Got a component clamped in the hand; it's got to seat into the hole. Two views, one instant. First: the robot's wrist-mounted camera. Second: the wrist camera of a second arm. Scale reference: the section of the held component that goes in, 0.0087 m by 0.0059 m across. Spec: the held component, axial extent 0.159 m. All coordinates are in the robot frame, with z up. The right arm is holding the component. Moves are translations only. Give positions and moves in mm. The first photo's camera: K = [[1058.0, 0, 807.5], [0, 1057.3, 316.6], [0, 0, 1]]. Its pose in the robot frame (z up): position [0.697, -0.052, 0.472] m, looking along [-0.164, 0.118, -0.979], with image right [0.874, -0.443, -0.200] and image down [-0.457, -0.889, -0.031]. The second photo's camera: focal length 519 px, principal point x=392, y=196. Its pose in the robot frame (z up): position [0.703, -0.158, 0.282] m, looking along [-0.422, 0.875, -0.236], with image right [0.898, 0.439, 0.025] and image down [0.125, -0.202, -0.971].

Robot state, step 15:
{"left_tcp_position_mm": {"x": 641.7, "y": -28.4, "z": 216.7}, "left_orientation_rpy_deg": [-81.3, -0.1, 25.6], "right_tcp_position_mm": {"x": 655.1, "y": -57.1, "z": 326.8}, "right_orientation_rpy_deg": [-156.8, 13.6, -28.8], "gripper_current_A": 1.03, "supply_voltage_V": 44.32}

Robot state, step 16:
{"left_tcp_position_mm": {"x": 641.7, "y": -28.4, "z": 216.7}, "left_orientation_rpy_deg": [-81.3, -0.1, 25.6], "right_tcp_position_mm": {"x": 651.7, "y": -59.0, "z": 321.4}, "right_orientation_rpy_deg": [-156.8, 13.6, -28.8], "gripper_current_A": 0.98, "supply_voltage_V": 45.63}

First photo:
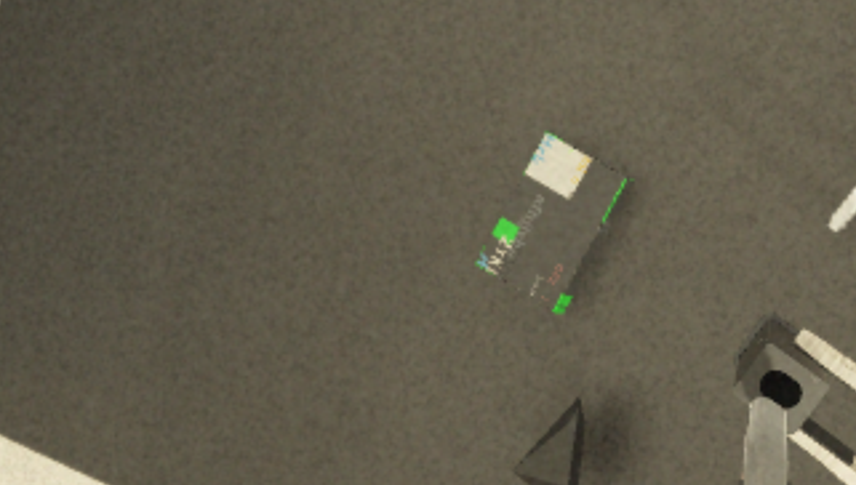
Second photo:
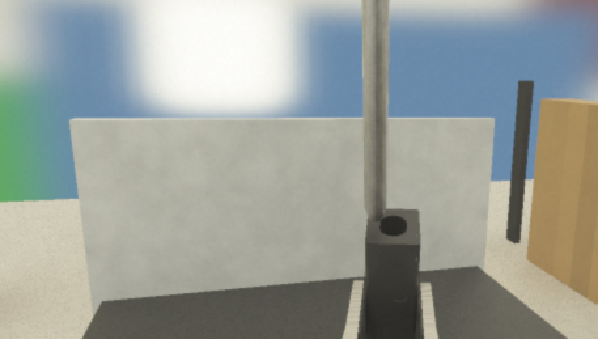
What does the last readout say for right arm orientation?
[-156.8, 13.6, -28.8]
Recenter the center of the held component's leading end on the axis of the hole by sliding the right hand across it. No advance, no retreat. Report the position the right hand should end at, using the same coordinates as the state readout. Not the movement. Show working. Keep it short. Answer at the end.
Now at {"x": 651.7, "y": -59.0, "z": 321.4}
Move by {"x": 4.4, "y": 2.1, "z": 0.0}
x: 651.7 + 4.4 = 656.1
y: -59.0 + 2.1 = -56.9
z: 321.4 + 0.0 = 321.4
Answer: {"x": 656.1, "y": -56.9, "z": 321.4}
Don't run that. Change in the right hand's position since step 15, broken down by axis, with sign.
{"x": -3.4, "y": -1.9, "z": -5.4}
